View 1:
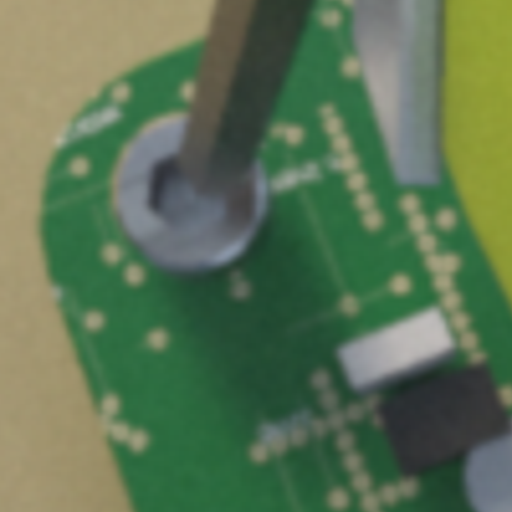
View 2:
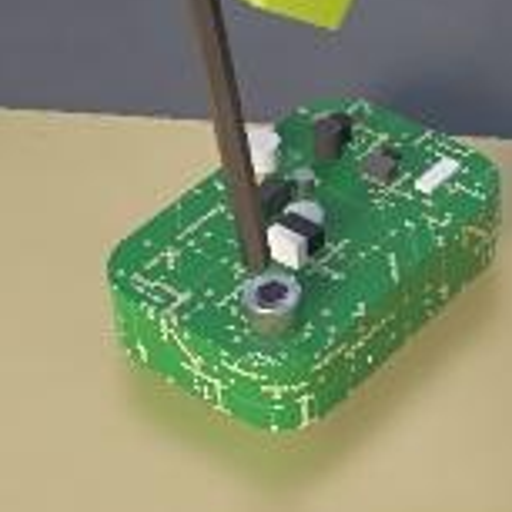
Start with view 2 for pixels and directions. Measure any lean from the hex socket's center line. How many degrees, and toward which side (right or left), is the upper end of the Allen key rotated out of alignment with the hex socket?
5.6° to the left

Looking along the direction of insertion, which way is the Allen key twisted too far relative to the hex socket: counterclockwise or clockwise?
clockwise

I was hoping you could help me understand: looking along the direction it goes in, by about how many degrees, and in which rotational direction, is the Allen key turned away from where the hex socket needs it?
20.4° clockwise

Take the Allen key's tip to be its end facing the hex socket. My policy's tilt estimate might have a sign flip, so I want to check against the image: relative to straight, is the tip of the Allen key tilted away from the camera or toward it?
The tip is tilted toward the camera.

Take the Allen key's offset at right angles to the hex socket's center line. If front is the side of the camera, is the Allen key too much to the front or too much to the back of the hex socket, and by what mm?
Too much to the back, 1.9 mm.

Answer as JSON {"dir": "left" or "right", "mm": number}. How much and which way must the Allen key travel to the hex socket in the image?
{"dir": "right", "mm": 2.0}

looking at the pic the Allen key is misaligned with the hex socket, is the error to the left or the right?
to the left

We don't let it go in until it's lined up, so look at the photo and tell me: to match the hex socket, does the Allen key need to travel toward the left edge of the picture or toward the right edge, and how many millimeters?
Toward the right edge, 2.0 mm
